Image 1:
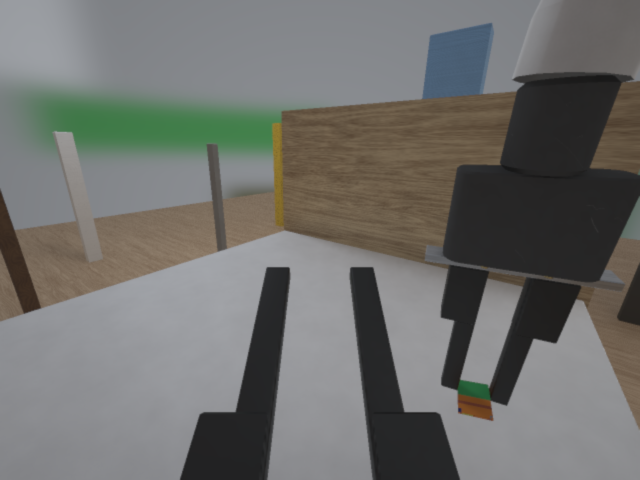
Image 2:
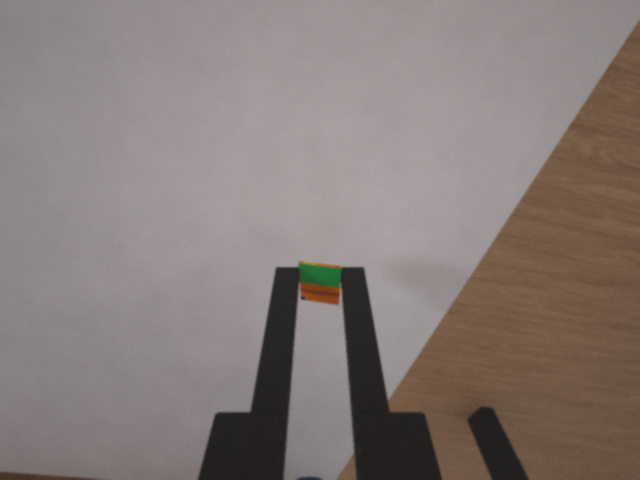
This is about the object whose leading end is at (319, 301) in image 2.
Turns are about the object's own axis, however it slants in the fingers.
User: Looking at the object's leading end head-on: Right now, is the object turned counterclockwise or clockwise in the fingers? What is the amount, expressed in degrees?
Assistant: 10° counterclockwise
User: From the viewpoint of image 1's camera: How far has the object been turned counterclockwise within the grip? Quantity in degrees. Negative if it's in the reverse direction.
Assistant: +10
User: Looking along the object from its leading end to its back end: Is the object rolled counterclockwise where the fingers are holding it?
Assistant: yes
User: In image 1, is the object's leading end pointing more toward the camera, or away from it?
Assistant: toward
